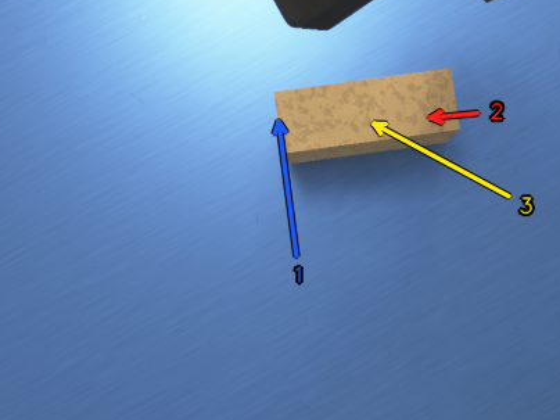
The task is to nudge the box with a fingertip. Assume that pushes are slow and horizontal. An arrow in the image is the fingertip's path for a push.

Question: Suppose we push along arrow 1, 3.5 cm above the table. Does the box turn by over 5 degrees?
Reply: Yes
